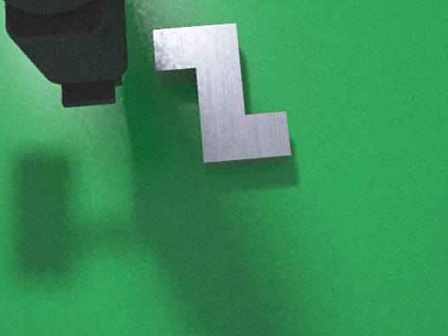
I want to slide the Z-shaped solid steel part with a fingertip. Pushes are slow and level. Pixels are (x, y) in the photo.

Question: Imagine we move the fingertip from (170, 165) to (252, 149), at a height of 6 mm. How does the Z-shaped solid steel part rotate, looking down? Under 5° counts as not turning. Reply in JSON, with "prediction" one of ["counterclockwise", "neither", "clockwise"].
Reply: {"prediction": "counterclockwise"}
